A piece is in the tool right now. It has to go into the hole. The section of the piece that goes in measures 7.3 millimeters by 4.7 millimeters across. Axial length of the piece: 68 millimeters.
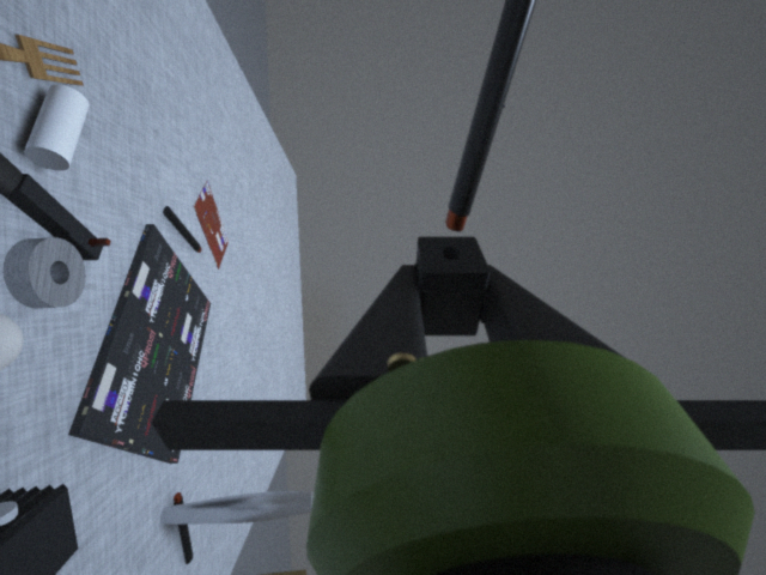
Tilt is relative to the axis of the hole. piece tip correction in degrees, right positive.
9
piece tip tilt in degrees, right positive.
-9
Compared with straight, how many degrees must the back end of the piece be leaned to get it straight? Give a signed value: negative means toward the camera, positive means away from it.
-5°
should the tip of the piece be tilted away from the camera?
yes
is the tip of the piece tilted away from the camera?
no
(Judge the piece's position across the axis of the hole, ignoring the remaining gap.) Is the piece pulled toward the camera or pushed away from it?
pulled
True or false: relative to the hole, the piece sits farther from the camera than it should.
False
